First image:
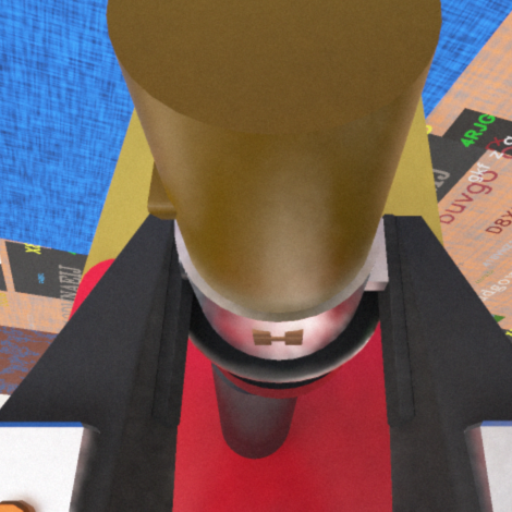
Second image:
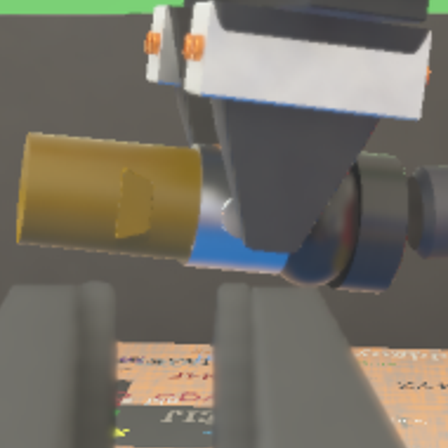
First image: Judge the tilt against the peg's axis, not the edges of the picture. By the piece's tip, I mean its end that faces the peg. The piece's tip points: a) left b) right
b
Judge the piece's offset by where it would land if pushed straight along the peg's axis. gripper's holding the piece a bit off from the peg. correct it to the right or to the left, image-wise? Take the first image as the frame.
to the left
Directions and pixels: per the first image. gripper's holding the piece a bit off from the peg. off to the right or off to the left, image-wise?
to the right
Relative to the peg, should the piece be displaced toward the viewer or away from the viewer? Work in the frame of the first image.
Toward the viewer
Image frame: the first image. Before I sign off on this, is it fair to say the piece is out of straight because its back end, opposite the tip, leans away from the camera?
No
